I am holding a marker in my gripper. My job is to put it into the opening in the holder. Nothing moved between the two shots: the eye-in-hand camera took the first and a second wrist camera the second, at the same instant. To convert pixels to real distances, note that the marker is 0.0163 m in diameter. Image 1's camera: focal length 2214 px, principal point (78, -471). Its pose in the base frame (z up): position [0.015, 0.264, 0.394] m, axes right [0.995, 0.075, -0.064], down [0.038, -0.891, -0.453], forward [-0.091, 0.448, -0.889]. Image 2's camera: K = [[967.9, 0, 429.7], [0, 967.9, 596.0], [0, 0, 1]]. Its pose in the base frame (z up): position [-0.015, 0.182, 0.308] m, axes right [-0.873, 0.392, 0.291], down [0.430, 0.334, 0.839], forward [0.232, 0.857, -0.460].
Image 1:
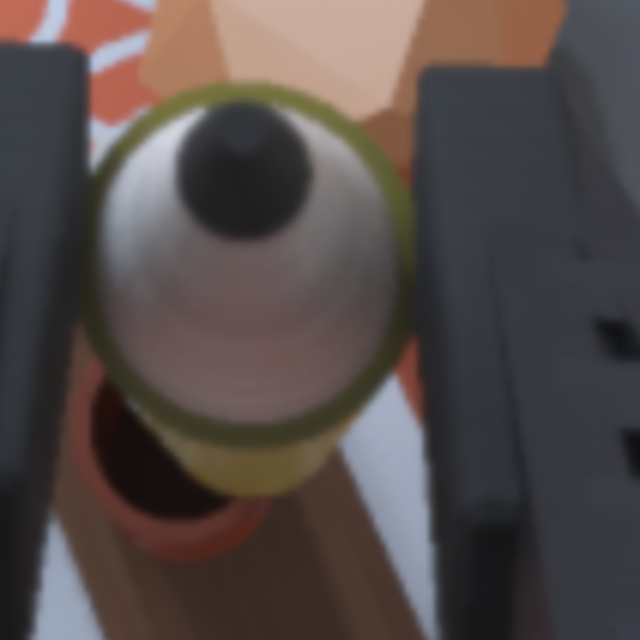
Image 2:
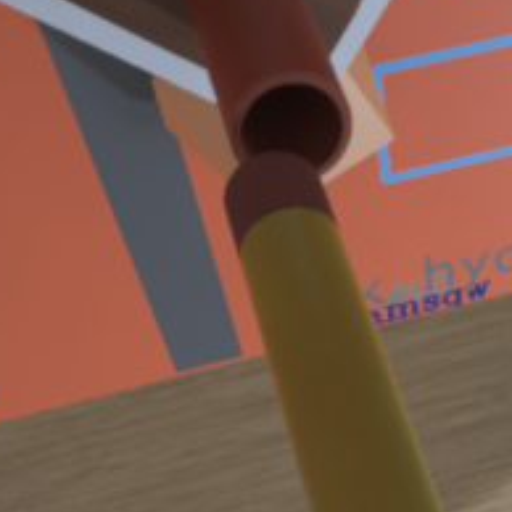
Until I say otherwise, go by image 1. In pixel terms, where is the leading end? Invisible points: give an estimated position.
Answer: (250, 403)
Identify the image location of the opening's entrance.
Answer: (177, 426)
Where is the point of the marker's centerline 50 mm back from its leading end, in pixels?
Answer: (249, 363)
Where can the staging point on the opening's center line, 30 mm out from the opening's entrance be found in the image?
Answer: (168, 393)
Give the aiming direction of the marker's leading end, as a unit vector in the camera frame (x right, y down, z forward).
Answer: [0.07, 0.42, 0.91]
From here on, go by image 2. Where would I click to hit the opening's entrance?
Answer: (292, 132)
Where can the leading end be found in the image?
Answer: (273, 194)
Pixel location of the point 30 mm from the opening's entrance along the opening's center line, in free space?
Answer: (338, 258)
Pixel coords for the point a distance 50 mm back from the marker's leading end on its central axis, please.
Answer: (346, 420)
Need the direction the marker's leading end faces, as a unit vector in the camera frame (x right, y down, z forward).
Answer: [-0.28, -0.82, 0.50]
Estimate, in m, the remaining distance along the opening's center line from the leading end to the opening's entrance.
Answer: 0.0080 m
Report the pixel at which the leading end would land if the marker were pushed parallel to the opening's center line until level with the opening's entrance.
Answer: (262, 163)
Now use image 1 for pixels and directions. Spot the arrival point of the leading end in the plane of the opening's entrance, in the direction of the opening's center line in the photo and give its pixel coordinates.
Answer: (250, 412)
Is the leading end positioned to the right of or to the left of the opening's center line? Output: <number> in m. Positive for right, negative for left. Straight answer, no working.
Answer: 0.0070
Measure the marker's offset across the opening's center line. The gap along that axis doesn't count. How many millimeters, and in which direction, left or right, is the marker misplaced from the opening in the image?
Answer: 7.0 mm, right
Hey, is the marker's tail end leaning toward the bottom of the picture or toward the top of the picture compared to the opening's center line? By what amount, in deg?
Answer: Down, 2°
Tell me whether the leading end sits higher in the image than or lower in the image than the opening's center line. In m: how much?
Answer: Higher, 0.0012 m
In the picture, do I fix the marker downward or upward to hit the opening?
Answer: Fix it downward in the picture.
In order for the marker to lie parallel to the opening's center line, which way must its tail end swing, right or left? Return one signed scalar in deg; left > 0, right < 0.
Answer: 0
